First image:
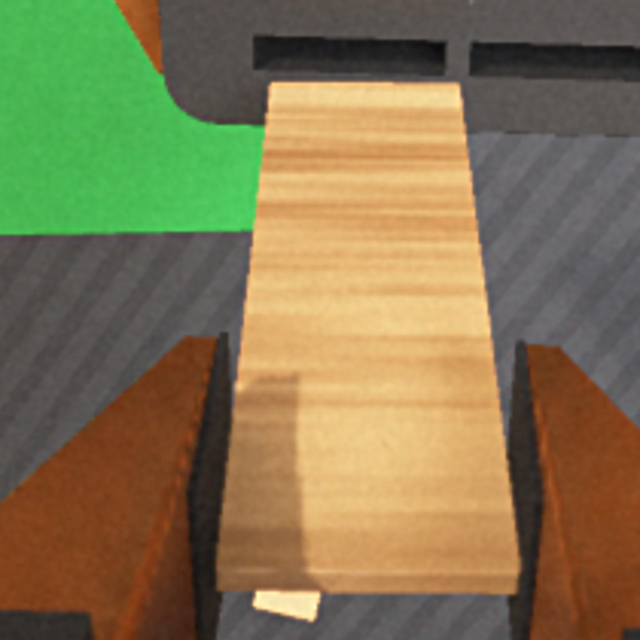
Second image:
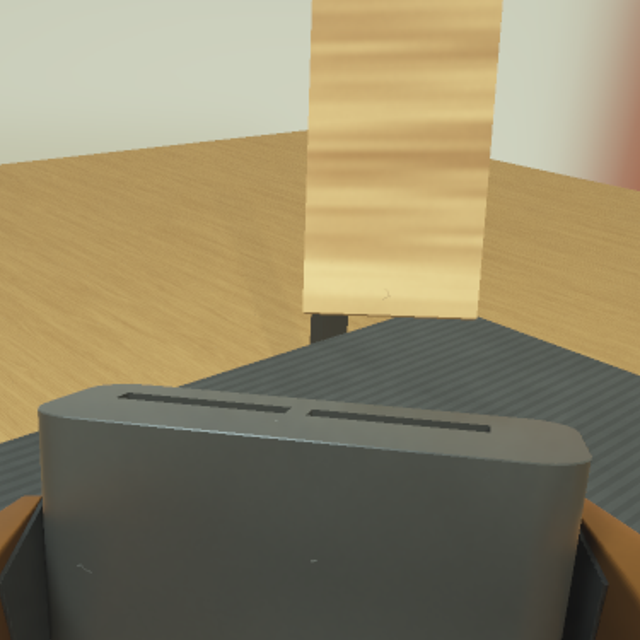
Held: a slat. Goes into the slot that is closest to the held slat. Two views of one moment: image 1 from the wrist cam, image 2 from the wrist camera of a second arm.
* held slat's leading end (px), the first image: (364, 91)
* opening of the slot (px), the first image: (349, 55)
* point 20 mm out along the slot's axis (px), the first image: (342, 124)
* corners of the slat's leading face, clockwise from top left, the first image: (271, 80), (458, 83), (457, 101), (271, 99)
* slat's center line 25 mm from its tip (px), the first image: (365, 205)
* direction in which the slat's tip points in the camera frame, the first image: [0.00, -0.61, 0.79]
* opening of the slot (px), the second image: (398, 420)
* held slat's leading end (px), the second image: (388, 316)
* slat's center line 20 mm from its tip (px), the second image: (399, 130)
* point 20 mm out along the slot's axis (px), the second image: (413, 248)
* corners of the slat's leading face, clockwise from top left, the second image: (302, 313), (306, 313), (476, 319), (476, 320)
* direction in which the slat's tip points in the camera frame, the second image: [-0.03, 0.97, 0.26]
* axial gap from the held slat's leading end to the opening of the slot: 0.012 m
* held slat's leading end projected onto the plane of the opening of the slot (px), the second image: (380, 420)
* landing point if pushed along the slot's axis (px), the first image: (367, 50)
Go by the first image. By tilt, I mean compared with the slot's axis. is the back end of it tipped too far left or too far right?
right
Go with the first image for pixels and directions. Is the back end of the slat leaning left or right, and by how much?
Right, 2°
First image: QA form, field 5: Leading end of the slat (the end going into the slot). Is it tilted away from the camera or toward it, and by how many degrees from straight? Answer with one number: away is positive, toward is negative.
-3°
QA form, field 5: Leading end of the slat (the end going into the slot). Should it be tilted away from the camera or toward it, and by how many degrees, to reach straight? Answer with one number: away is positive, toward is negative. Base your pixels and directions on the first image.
3°
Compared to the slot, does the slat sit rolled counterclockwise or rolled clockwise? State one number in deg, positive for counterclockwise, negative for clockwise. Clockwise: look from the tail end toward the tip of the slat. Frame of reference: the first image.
0
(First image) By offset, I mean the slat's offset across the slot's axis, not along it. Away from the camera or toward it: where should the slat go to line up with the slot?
Away from it
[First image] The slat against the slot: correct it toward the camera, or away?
away
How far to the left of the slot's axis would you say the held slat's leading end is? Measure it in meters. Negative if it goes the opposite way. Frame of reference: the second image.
0.002
